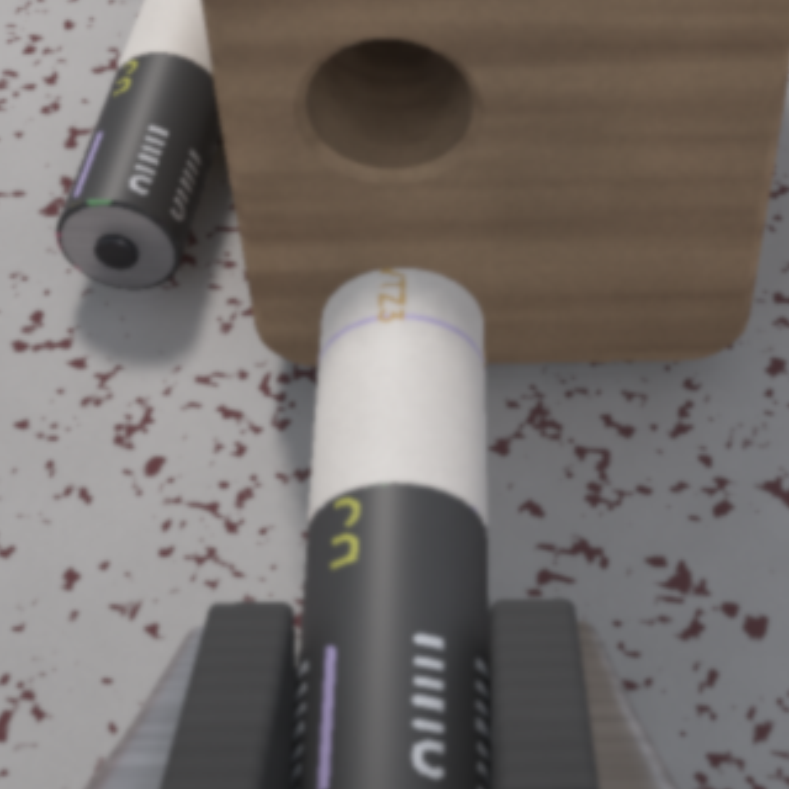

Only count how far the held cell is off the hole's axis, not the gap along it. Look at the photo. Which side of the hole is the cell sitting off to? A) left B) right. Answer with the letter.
B

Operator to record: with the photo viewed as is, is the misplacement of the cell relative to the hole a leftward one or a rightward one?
Rightward

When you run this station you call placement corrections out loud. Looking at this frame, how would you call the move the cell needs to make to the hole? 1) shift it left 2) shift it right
1

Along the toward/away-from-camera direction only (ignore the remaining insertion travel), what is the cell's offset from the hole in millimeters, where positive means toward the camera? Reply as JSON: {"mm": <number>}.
{"mm": -7.6}

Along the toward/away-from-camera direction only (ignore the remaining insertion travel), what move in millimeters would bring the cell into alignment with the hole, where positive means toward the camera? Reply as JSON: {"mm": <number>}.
{"mm": 7.6}
